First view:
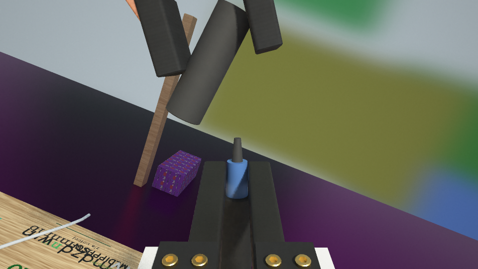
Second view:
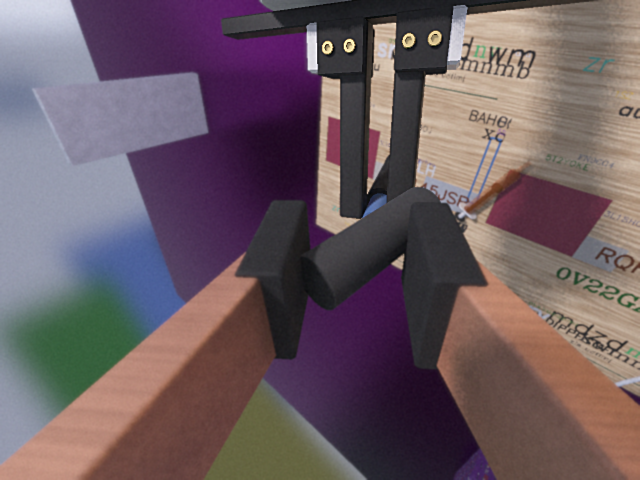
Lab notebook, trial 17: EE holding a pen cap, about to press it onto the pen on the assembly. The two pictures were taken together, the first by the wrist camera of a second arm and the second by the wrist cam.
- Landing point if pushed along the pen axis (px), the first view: (183, 149)
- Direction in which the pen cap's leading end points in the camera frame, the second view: [0.73, -0.44, 0.52]
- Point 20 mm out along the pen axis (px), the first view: (238, 94)

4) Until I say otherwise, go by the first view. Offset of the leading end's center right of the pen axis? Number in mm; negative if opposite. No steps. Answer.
-22.9
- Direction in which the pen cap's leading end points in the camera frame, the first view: [-0.47, 0.87, 0.16]
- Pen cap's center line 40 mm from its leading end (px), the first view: (231, 19)

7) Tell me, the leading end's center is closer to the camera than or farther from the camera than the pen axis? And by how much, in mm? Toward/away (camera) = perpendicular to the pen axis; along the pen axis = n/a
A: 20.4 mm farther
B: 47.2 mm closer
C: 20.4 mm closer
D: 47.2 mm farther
C
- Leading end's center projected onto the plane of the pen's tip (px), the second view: (426, 190)
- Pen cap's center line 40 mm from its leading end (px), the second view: (326, 275)
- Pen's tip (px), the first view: (237, 138)
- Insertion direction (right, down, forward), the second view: [0.34, -0.55, 0.76]
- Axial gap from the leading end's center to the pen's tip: 12.9 mm
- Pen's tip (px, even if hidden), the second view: (366, 235)

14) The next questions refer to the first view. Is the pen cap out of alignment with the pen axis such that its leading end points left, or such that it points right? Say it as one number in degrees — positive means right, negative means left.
-27.3
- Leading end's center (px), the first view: (182, 116)
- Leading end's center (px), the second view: (422, 208)

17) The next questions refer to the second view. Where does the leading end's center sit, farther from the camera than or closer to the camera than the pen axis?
Closer
